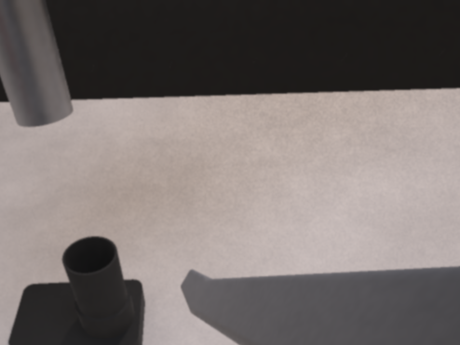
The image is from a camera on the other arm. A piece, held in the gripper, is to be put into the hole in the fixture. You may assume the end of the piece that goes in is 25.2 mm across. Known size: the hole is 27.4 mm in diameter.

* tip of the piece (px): (45, 115)
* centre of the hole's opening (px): (89, 254)
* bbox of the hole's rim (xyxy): [64, 237, 115, 273]
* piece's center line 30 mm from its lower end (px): (20, 34)
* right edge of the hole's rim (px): (114, 248)

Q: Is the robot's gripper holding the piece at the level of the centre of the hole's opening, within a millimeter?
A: no
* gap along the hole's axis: 67 mm
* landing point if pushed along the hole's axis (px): (80, 235)
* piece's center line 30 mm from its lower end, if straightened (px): (21, 37)
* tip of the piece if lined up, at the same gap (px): (54, 134)

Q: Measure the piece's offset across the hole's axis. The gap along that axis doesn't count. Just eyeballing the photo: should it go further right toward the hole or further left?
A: It should go further right.

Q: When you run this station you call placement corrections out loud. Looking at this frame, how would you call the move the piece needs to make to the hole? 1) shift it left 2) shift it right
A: 2

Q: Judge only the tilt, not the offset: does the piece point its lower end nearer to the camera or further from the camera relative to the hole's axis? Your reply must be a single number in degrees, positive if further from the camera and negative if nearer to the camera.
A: -8.6

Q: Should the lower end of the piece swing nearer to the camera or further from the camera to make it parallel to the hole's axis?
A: further

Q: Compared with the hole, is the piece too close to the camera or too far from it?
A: Too far

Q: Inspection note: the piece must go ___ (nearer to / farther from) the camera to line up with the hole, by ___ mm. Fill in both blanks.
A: Nearer to, 18 mm
